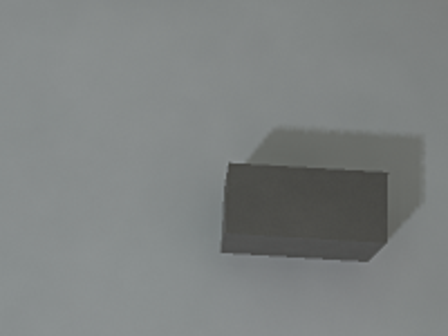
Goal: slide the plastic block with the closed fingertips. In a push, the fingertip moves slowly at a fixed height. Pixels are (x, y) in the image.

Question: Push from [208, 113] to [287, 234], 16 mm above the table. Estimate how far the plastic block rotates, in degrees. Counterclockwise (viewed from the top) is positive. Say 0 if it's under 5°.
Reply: 60
